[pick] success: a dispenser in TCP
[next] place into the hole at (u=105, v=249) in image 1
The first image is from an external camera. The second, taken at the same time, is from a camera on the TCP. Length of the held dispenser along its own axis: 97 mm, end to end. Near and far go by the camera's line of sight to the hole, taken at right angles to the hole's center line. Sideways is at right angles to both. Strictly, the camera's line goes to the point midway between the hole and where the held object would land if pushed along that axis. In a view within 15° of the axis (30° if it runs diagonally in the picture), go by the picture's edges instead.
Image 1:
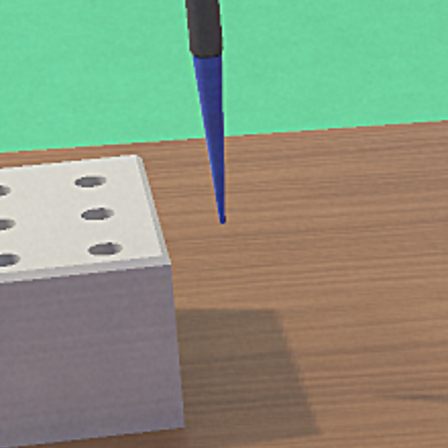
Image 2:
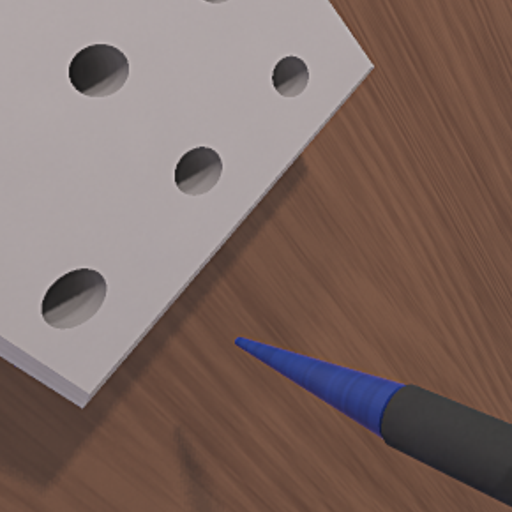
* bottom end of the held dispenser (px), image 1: (222, 222)
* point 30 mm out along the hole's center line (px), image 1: (94, 134)
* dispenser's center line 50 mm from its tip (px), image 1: (205, 33)
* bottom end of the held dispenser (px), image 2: (238, 341)
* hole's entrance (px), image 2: (75, 298)
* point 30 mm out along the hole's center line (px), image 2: (173, 340)
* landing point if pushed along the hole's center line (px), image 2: (237, 340)
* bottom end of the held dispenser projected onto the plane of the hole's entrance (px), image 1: (222, 223)
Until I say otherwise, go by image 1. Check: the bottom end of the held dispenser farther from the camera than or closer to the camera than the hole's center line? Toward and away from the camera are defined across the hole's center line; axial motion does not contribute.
farther
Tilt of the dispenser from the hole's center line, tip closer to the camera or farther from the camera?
farther
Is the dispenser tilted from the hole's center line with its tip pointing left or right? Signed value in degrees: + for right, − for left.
1
